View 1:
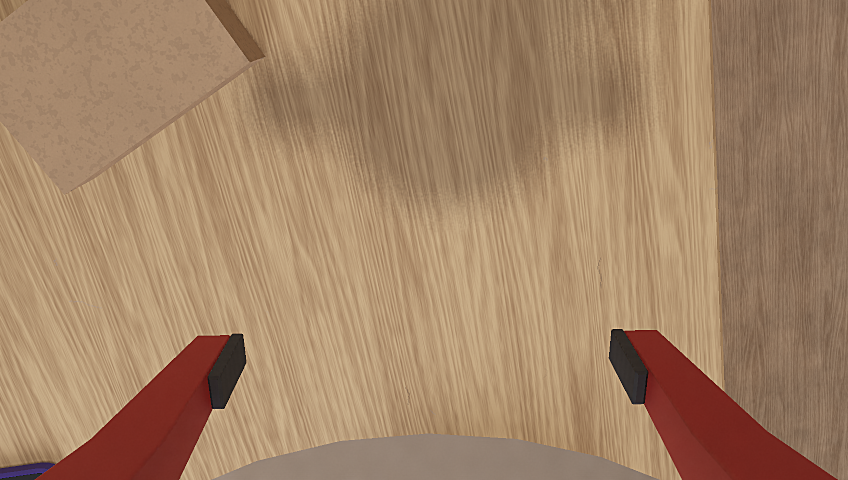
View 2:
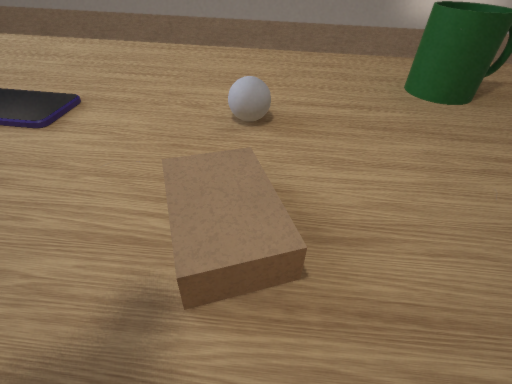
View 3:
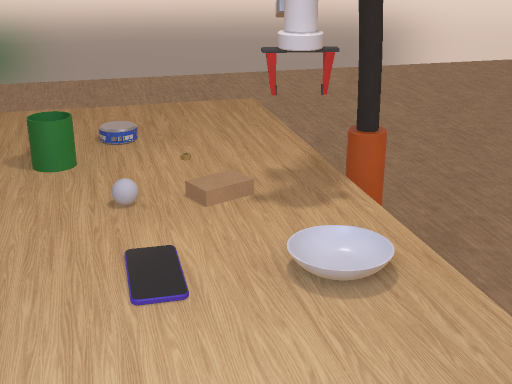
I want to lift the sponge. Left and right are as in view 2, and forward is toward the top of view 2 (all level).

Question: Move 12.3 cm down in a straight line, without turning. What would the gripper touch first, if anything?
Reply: Nothing
